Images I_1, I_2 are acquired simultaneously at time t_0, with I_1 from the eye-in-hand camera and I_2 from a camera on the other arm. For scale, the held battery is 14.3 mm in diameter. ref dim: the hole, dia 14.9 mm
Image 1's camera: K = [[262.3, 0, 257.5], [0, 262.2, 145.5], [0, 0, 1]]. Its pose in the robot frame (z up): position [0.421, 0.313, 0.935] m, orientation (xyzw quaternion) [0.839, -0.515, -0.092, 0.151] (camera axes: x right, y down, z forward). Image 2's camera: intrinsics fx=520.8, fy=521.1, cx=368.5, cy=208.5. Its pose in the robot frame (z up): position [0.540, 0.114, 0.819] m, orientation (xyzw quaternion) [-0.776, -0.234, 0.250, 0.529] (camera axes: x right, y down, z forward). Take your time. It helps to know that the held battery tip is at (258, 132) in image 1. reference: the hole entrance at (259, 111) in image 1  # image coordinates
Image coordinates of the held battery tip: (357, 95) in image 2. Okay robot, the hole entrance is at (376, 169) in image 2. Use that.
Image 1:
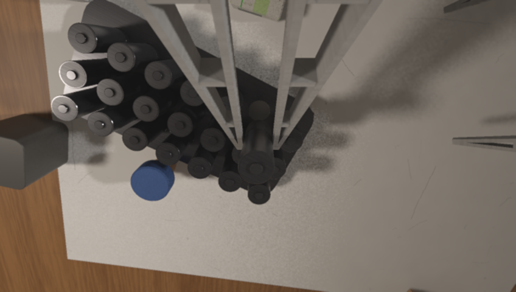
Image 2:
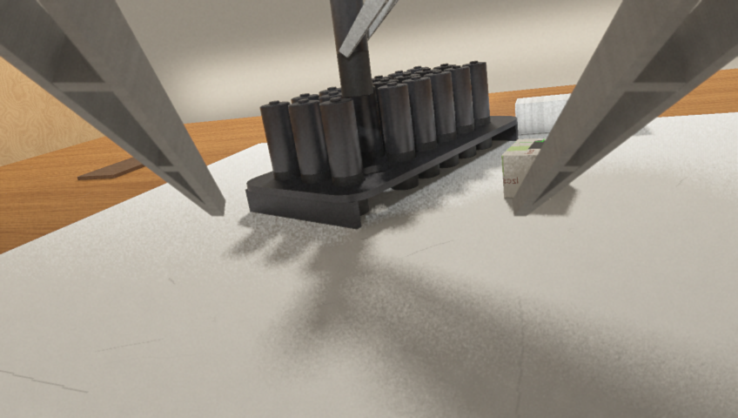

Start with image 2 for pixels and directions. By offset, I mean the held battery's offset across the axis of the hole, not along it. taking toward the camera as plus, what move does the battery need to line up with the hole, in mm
+1.5 mm

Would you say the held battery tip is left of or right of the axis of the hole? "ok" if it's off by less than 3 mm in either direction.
left

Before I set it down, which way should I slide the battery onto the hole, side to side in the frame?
Right
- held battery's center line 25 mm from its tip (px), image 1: (257, 146)
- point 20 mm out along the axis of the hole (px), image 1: (259, 118)
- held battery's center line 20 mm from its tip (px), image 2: (352, 49)
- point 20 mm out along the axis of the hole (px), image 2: (370, 126)
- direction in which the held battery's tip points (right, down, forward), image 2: [0.11, 0.95, 0.30]
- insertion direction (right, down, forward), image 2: [0.14, 0.94, 0.31]
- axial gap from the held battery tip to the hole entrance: 34.6 mm
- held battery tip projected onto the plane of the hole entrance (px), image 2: (368, 169)
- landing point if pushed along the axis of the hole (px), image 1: (258, 117)

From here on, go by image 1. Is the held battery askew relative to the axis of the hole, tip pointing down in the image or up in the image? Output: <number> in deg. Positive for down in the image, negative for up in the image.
1

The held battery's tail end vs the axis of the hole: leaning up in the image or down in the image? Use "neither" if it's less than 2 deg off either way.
neither
